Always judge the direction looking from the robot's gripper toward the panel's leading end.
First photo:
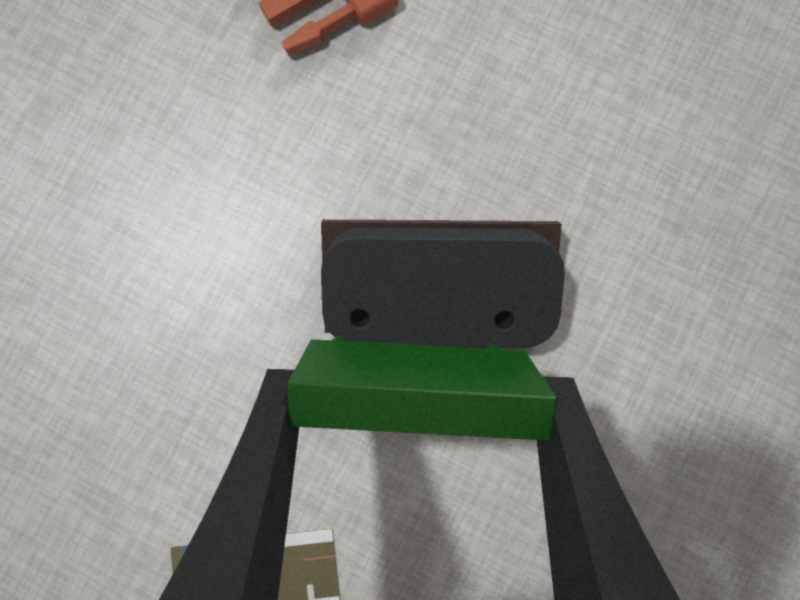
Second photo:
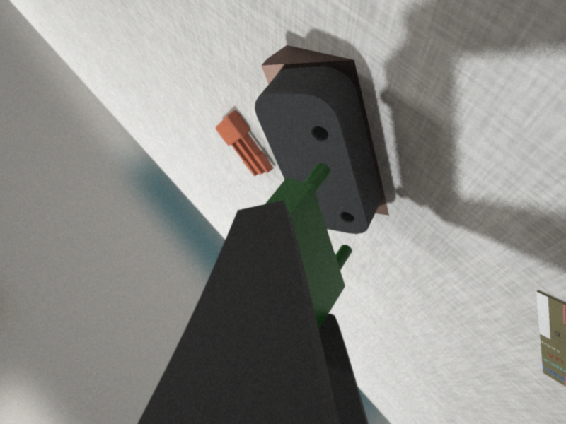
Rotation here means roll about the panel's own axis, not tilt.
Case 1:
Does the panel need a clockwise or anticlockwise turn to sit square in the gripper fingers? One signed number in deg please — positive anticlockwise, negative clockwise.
2
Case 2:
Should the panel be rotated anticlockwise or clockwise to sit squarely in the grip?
Anticlockwise
